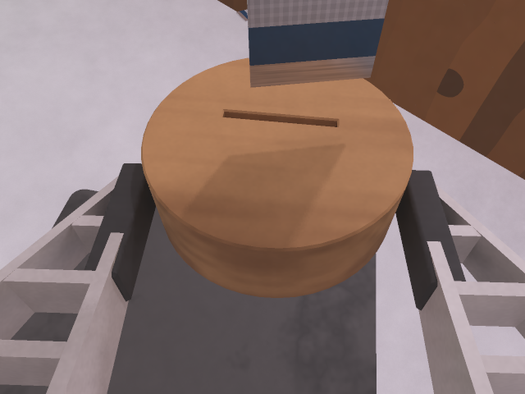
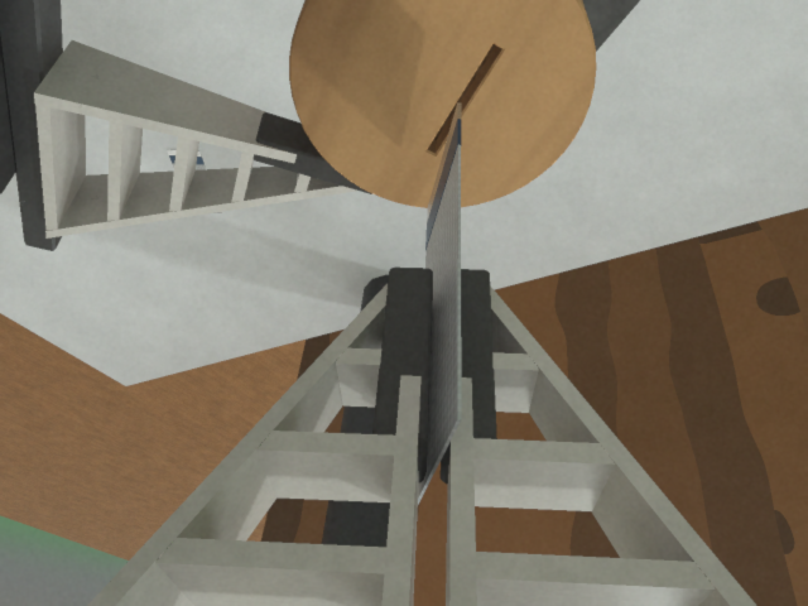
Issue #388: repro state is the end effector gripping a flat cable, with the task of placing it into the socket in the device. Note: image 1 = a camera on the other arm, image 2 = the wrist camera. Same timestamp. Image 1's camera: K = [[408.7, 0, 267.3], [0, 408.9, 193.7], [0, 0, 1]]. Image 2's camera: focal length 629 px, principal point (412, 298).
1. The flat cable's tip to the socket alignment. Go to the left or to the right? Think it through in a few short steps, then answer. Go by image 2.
Tip at (443, 159), socket at (462, 103)
Gap along the axis ≈ 8.7 mm
Pushed straight in, it lands at (443, 126)
Its miss has a component of 18.4 px to the left
Scale that way ≈ 6.38 px/mm
Offset = 18.4 / 6.38 = 2.9 mm
Final answer: right
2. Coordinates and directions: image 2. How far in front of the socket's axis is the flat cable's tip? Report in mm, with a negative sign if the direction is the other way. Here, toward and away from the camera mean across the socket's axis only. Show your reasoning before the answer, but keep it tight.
Image 2: tip at (443, 159), socket at (462, 103)
Image 1: tip at (310, 81), socket at (279, 117)
Let g be the gap along the axis, d the offset away from image 2's camera, and s the offset to the right in image 2
s ≈ -2.9 mm
In image 2 it looks 7.9 mm out along the axis: 0.51 g + 0.86 d + 0.02 s = 7.9
In image 1 it looks 5.8 mm out along the axis: 0.75 g + 0.27 d + 0.61 s = 5.8
Solving: g = 8.6 mm, d = 4.2 mm
Final answer: -4.2
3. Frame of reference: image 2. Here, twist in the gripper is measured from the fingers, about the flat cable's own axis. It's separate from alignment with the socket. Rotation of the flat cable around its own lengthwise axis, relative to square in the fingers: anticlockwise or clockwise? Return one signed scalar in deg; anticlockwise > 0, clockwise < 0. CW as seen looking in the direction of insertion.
-12
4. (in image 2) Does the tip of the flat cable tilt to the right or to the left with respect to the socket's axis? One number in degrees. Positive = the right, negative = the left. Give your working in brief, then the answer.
Tip at (443, 159)
50 mm back along its center line: (434, 466)
If it were straight, that would be at (437, 465)
The difference has a component of 3.2 px to the left
At about 10.26 px/mm, that's 3.2 / 10.26 = 0.3 mm
Its rear end leans asin(0.3 / 50) = 0° that way
Final answer: 0
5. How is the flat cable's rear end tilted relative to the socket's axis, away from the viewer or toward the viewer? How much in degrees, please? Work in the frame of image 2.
0 degrees
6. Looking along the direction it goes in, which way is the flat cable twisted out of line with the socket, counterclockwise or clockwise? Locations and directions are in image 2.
It's twisted 15° counterclockwise out of line.
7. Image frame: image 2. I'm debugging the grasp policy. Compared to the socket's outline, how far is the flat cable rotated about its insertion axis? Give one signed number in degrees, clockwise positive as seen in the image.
-15°
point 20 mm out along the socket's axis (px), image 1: (282, 9)
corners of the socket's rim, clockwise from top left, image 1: (224, 110), (337, 119), (337, 126), (222, 116)
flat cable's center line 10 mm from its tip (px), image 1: (317, 22)
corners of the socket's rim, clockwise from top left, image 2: (493, 44), (502, 49), (435, 154), (427, 150)
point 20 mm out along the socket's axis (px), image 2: (463, 184)
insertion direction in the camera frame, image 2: [0.04, -0.74, 0.67]
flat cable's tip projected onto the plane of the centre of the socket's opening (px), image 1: (307, 122)
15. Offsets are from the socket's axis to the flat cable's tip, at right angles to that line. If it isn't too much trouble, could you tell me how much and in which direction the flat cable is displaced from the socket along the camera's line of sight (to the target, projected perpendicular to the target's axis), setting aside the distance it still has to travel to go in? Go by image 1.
0.8 mm toward the camera
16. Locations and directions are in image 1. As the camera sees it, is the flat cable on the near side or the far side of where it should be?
the near side
